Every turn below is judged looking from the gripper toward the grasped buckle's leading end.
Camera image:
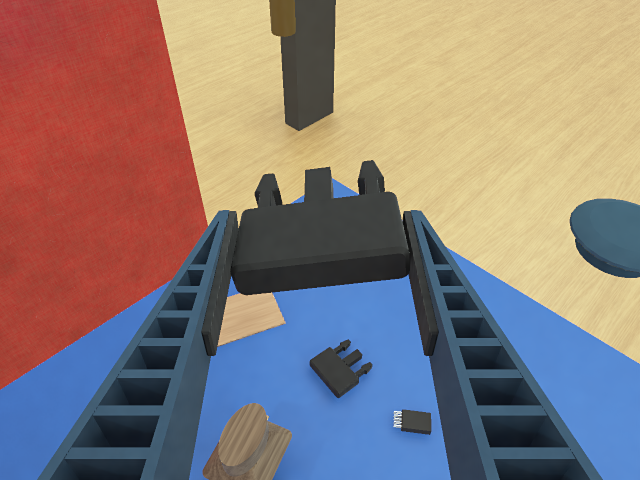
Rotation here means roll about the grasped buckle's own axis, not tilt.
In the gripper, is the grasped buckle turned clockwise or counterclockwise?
counterclockwise
